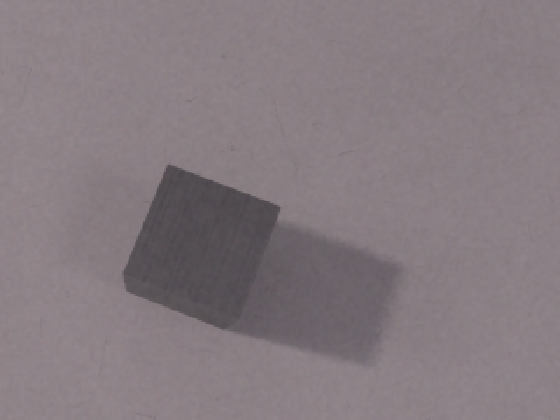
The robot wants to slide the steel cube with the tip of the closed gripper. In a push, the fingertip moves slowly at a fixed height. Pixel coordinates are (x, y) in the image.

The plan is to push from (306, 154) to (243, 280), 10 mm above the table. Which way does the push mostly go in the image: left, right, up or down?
down

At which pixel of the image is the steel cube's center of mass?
(197, 252)

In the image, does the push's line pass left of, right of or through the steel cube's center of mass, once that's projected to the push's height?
Right of it

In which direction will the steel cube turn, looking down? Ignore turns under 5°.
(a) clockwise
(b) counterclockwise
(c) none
a
